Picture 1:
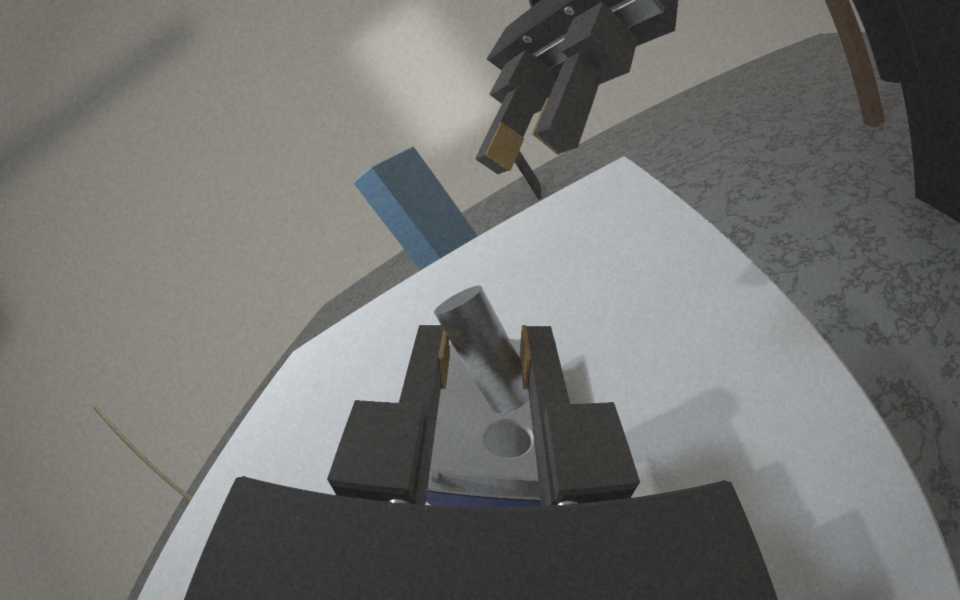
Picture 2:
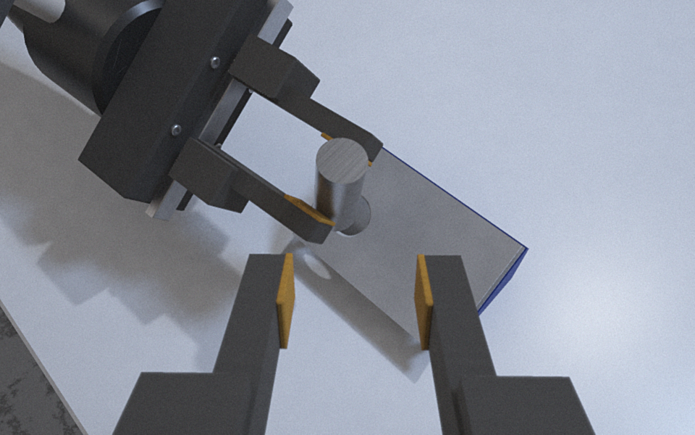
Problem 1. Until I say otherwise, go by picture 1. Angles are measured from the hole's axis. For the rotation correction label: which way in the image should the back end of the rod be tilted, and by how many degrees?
Right, 31.1°
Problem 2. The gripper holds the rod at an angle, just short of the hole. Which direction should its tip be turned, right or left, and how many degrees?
Left, 31.1 degrees
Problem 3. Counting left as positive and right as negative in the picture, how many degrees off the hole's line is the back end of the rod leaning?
31.1°
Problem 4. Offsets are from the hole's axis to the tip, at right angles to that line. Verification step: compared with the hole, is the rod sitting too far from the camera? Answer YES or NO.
YES
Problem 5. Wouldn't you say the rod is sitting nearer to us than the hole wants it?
No
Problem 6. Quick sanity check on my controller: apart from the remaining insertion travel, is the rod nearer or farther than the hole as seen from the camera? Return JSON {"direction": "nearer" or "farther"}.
{"direction": "farther"}
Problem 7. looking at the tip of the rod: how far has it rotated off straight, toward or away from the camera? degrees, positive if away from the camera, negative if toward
-8.9°
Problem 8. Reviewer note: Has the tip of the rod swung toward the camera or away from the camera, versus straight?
The tip has swung 8.9° toward the camera.
